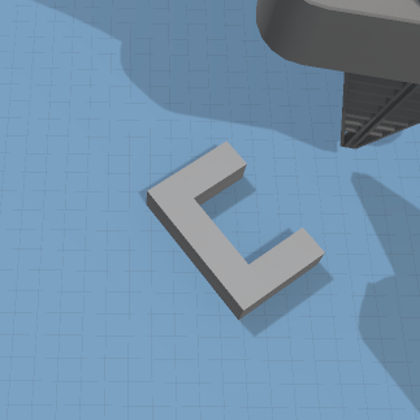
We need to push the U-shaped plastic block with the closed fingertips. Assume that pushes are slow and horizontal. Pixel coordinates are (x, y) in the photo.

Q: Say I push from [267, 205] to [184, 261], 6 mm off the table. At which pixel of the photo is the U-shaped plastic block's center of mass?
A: [224, 233]

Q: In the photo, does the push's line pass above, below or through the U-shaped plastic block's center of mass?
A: Through it

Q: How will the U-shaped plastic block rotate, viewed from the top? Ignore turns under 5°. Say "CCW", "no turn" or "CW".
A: no turn
